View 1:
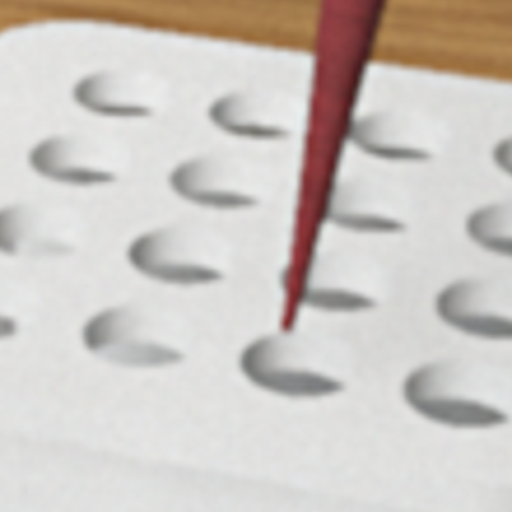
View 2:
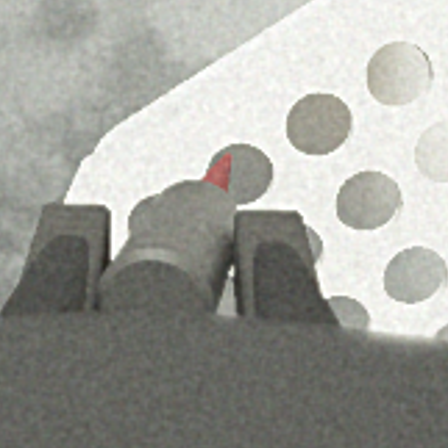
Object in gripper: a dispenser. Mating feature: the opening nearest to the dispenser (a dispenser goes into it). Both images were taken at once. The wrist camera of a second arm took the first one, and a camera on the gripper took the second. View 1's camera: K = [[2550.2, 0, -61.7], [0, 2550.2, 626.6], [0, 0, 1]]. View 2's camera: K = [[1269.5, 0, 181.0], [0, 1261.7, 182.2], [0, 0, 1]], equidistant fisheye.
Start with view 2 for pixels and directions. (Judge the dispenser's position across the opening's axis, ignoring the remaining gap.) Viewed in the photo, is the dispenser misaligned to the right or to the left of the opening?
Left
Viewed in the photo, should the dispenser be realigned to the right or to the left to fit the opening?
Right
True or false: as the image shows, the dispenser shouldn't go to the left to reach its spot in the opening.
True
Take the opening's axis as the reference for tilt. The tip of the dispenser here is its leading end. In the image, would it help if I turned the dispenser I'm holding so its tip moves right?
No
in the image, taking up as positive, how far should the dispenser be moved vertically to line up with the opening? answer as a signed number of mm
-5 mm
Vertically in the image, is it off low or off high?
High
